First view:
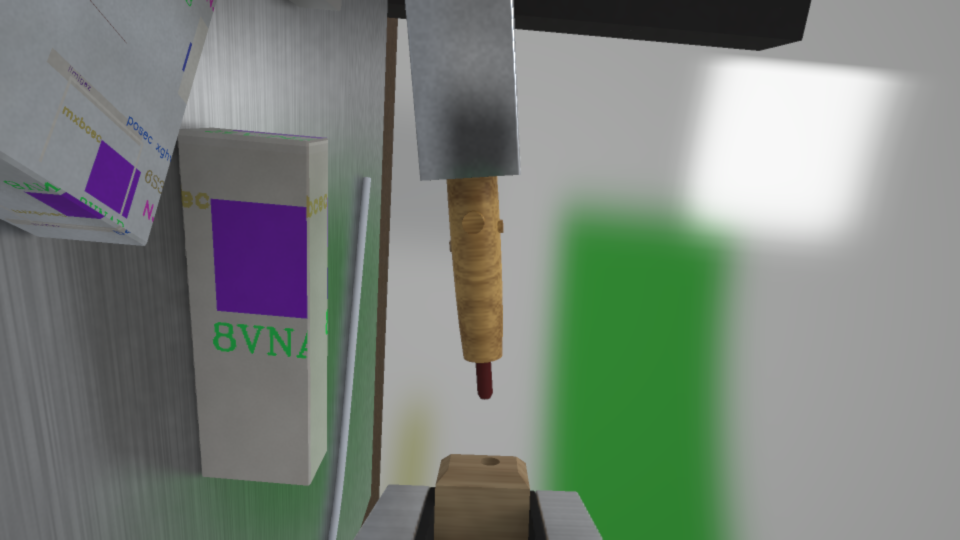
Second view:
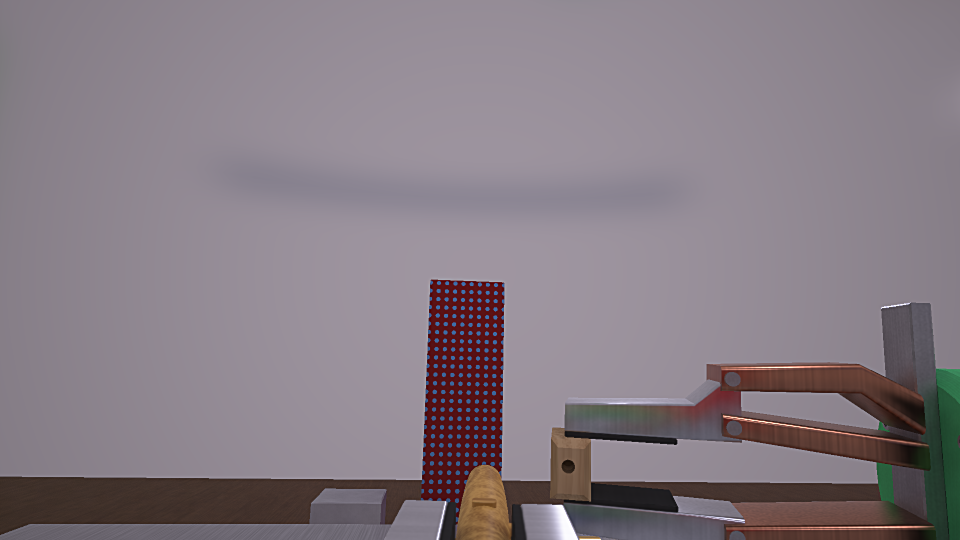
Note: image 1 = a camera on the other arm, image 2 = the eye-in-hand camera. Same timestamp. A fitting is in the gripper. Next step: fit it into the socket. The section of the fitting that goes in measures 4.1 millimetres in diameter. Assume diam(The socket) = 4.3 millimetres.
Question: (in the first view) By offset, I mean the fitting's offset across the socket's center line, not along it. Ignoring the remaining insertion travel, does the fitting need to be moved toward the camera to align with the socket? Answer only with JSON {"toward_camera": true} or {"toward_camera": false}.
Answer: {"toward_camera": true}
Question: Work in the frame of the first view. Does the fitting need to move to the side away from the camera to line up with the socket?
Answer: No
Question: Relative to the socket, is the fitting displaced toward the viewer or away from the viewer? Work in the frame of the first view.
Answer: Away from the viewer
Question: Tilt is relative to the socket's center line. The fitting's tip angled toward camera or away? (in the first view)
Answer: away
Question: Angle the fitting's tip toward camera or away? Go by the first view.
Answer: toward
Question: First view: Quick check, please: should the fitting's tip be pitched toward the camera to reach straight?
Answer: Yes
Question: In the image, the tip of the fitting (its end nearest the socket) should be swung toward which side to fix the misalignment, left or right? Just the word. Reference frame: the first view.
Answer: left
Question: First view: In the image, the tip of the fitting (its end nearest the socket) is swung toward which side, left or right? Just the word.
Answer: right
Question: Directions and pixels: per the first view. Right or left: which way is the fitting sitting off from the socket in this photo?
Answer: left
